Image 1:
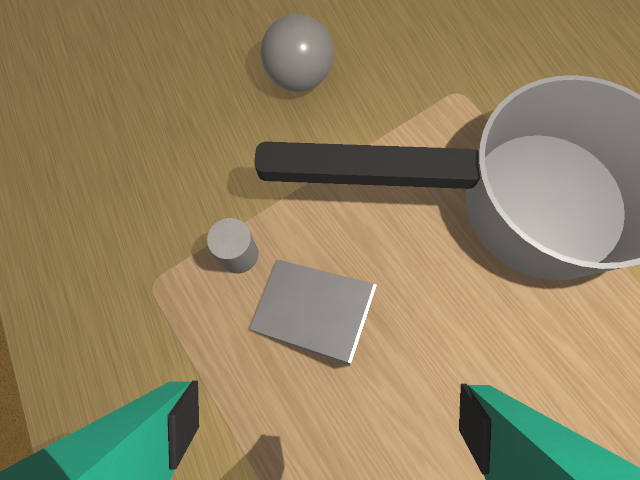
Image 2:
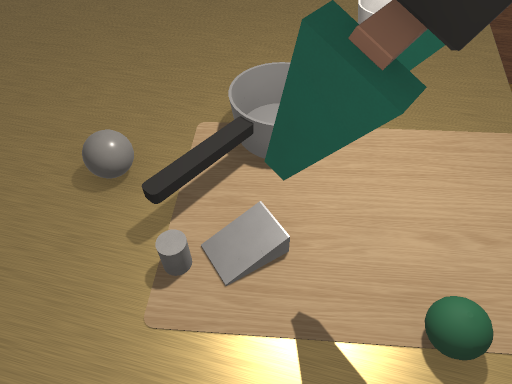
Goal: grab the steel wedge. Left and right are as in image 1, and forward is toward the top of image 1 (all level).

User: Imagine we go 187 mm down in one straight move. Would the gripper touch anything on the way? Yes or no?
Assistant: Yes
